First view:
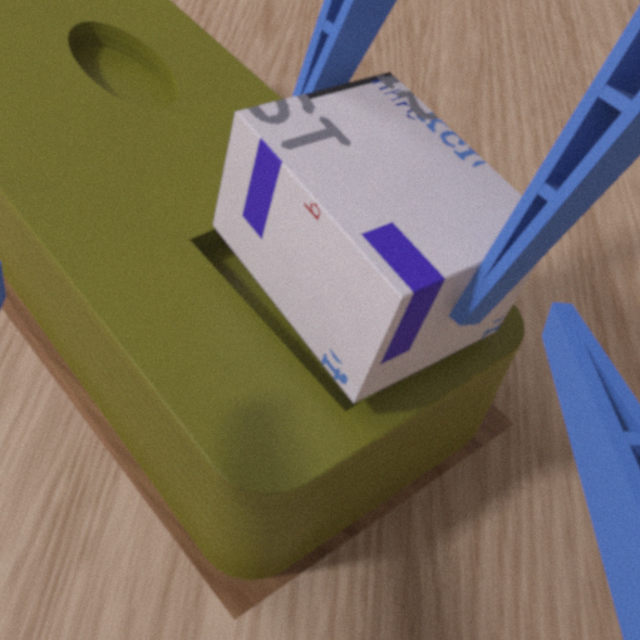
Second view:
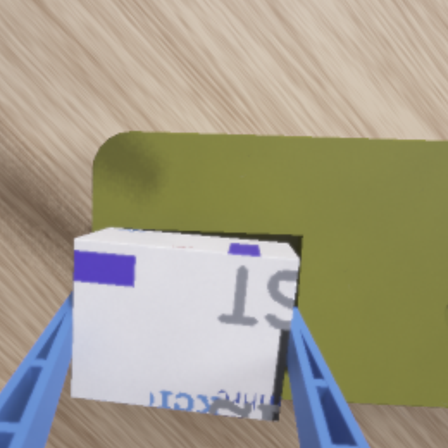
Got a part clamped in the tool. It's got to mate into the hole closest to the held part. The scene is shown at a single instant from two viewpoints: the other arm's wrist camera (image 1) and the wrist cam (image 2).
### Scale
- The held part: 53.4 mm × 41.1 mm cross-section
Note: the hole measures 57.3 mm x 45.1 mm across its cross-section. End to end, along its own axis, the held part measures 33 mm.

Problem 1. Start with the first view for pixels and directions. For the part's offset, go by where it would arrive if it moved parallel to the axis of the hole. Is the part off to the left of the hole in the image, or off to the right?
It's off to the right.
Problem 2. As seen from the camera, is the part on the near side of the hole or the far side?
near
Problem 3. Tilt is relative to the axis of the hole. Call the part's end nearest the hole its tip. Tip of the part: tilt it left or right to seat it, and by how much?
Right by 5°
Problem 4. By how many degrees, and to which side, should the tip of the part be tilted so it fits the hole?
5° to the right
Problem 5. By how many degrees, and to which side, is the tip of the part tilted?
5° to the left
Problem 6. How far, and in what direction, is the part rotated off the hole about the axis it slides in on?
3 degrees clockwise
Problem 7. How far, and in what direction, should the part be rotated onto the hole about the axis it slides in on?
3 degrees counterclockwise
